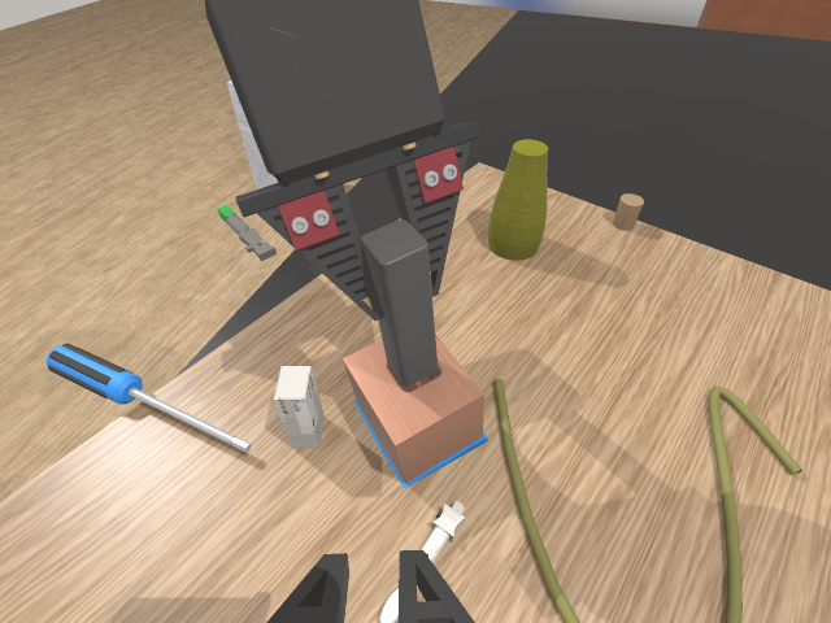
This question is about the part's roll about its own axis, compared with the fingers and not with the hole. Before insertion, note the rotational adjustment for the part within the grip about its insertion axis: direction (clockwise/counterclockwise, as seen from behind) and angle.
Clockwise, 4°
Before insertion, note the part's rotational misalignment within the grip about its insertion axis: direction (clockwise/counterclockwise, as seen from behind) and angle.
Counterclockwise, 4°
